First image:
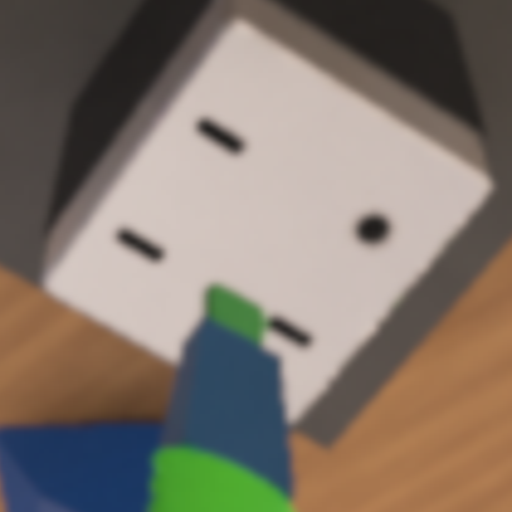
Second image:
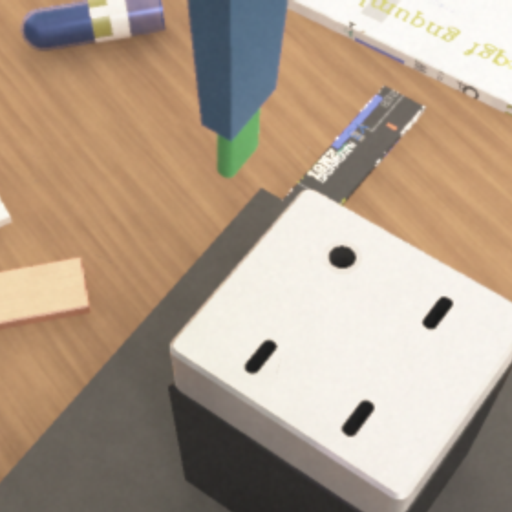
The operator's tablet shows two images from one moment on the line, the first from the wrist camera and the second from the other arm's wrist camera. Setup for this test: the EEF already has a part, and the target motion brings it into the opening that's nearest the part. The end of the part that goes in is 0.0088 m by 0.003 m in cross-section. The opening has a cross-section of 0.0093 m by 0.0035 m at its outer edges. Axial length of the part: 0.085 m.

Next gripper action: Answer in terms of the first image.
Roll the part 2.2° clockwise, as seen from its tail end. Move the part 2.5 mm left and 3.9 mm away from the camera. Then push it straight in.
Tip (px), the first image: (234, 301)
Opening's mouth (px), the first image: (220, 136)
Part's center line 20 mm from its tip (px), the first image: (229, 391)
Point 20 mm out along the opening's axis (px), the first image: (218, 193)
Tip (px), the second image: (237, 158)
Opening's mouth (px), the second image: (260, 356)
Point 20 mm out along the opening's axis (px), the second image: (261, 304)
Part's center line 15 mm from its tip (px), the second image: (239, 86)
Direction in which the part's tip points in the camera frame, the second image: [0.00, 0.38, 0.93]
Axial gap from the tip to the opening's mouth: 57.6 mm
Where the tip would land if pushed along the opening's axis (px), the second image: (242, 345)
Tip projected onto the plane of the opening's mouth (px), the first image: (236, 114)

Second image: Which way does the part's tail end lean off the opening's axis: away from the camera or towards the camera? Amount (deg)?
1.3° towards
